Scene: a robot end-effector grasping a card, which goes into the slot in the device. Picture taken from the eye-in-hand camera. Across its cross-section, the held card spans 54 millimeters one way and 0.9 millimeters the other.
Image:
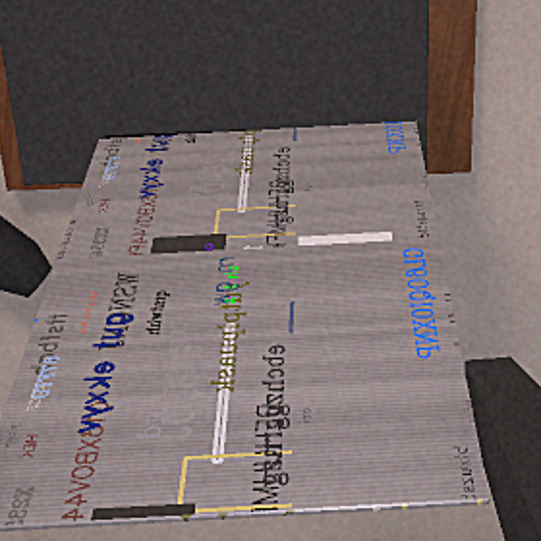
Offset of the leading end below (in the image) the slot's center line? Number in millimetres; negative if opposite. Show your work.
Leading end at (257, 132), slot at (244, 136)
Gap along the axis ≈ 31.2 mm
Pushed straight in, it lands at (259, 88)
Its miss has a component of 47.8 px toward the top of the picture
Scale that way ≈ 4.92 px/mm
Offset = 47.8 / 4.92 = 9.7 mm
Final answer: -9.7
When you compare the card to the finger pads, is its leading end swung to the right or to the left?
right
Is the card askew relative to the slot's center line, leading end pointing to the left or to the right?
right
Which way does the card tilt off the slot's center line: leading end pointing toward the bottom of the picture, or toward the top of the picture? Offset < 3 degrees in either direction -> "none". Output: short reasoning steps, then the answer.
Leading end at (257, 132)
50 mm back along its center line: (243, 307)
If it were straight, that would be at (251, 242)
The difference has a component of 67.3 px toward the bottom of the picture
At about 7.13 px/mm, that's 67.3 / 7.13 = 9.4 mm
Its back end leans asin(9.4 / 50) = 11° that way, so its leading end points toward the top of the picture
Final answer: up
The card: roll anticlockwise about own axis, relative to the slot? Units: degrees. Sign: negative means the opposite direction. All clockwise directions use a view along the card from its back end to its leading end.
+2
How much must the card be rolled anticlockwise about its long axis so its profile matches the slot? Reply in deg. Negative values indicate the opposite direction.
-2
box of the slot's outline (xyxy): [105, 125, 381, 147]
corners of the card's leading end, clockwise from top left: (107, 138), (407, 121), (407, 125), (108, 143)
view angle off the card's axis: 27 degrees
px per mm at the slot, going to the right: 5.0
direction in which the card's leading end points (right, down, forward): [-0.03, -0.60, 0.80]
